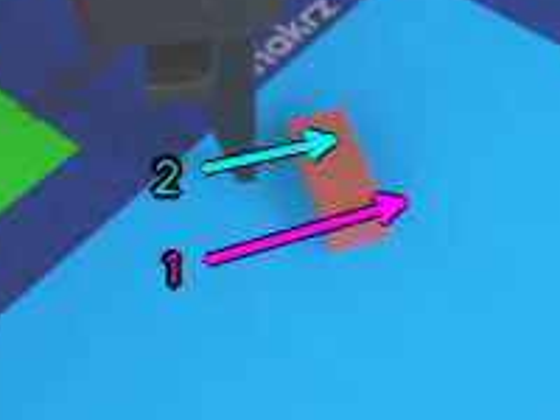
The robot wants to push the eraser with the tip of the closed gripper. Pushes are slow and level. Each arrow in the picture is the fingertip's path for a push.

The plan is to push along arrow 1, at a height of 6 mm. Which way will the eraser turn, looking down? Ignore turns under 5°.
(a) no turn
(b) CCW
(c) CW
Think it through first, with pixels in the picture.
The push goes from (209, 260) to (401, 202).
In the picture, it goes mostly right.
The center of mass is at (337, 177).
The push's line passes below the center of mass.
Pushing right, below the center of mass, turns it counterclockwise.
Answer: b
